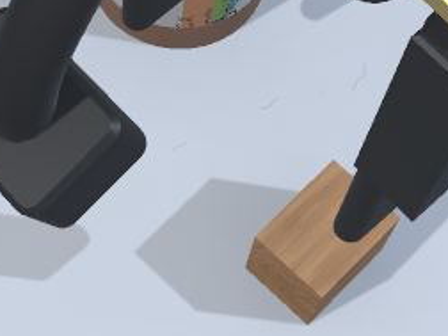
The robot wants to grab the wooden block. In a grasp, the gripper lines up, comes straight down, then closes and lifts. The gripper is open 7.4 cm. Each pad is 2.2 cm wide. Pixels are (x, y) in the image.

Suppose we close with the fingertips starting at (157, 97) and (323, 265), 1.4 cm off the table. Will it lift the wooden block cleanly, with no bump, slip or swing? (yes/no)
no
